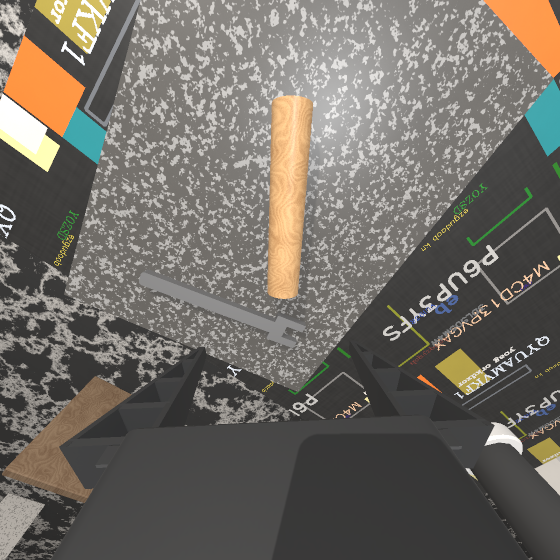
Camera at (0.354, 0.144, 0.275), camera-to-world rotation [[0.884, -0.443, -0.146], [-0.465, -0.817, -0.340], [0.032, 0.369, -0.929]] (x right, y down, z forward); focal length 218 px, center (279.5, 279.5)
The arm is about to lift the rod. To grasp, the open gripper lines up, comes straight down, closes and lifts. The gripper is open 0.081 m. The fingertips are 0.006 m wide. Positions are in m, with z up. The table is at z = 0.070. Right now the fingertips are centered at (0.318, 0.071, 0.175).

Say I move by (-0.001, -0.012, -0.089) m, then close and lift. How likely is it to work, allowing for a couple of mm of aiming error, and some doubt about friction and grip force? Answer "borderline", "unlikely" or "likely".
borderline

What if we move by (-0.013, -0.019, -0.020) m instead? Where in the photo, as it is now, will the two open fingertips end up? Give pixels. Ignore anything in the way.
(214, 359) and (332, 354)

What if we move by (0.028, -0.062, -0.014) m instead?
(296, 384) and (411, 379)

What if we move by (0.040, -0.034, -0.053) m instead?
(289, 317) and (387, 313)

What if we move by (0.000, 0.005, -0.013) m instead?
(207, 331) and (339, 326)

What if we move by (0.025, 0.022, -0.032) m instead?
(232, 279) and (356, 274)

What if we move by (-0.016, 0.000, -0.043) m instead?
(204, 321) and (311, 316)

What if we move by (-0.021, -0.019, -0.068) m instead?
(220, 324) and (310, 320)

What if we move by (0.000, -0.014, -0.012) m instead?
(223, 354) and (350, 348)
